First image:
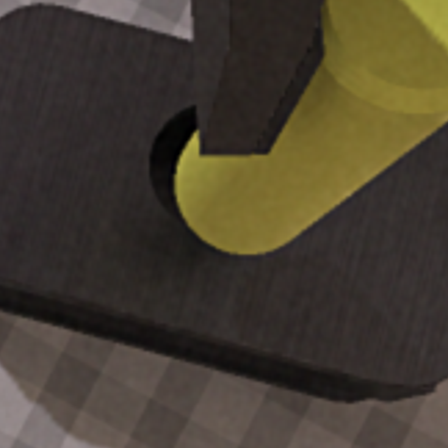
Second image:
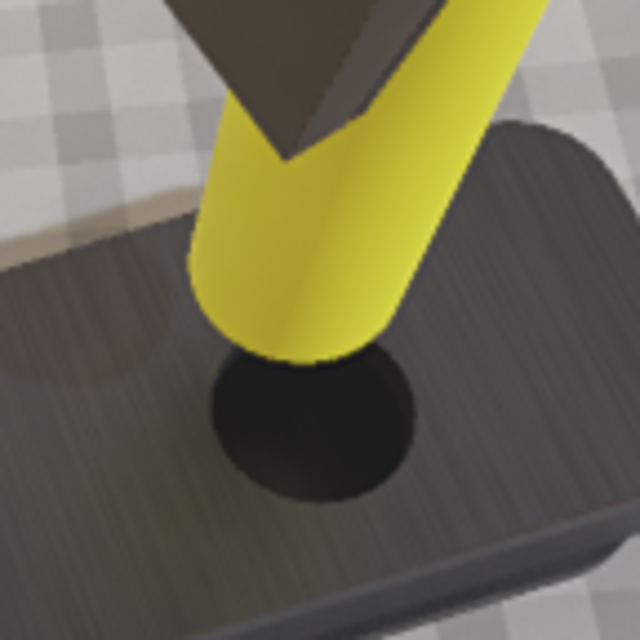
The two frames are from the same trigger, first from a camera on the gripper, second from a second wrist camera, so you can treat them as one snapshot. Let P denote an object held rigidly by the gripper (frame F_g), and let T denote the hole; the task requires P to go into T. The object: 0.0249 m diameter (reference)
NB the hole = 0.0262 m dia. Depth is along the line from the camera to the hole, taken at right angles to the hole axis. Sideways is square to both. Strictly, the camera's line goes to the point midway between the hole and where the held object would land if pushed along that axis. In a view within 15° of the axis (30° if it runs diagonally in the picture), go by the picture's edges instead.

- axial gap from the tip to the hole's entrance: 21.8 mm
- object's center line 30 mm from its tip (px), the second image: x=341, y=140
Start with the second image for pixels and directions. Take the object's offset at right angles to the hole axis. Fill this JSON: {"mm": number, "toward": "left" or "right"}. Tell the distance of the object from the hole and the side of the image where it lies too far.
{"mm": 8.3, "toward": "left"}
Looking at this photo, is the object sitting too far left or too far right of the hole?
It's sitting too far left.
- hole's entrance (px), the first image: x=215, y=167
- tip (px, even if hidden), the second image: x=292, y=274
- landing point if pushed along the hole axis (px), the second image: x=264, y=352
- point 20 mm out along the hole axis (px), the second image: x=342, y=342
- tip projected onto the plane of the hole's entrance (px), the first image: x=216, y=216
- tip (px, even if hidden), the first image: x=243, y=187
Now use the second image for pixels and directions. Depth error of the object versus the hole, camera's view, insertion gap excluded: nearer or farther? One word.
farther
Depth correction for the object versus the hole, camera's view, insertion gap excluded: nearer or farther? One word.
nearer
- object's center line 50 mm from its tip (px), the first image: x=333, y=91
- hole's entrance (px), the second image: x=312, y=409
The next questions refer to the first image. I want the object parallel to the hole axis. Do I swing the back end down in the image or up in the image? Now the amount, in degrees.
0 degrees
